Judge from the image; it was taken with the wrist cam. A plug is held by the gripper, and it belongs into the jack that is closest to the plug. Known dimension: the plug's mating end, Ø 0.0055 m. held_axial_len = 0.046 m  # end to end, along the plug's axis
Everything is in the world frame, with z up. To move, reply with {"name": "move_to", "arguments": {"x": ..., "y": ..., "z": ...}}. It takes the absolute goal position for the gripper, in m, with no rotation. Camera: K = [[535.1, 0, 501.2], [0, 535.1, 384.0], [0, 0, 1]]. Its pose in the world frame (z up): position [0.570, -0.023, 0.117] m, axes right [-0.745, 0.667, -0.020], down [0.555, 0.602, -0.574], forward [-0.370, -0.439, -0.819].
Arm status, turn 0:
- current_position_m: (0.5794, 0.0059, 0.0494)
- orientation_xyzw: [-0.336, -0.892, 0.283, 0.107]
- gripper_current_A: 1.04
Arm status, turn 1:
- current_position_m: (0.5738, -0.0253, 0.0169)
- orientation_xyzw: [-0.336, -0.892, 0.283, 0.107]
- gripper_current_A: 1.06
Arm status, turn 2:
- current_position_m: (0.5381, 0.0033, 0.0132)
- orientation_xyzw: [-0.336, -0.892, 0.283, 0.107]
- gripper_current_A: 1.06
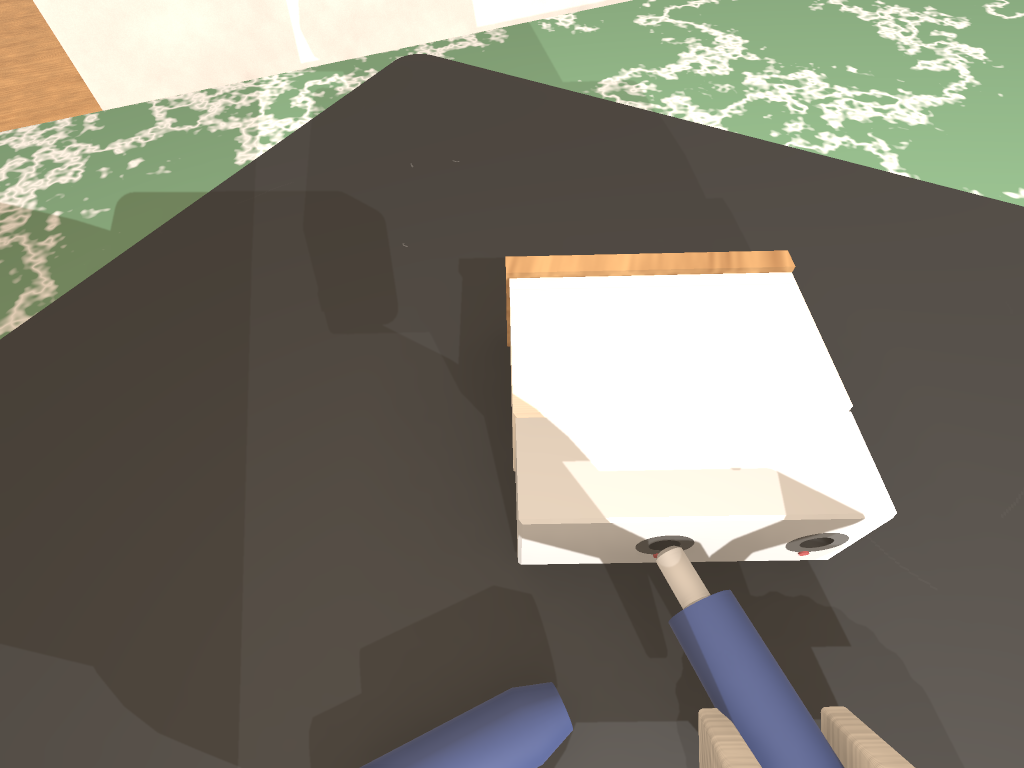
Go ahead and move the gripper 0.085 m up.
{"name": "move_to", "arguments": {"x": 0.5381, "y": 0.0033, "z": 0.0982}}
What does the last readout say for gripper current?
1.06 A
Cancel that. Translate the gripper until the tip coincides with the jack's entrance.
{"name": "move_to", "arguments": {"x": 0.5367, "y": 0.0022, "z": 0.0113}}
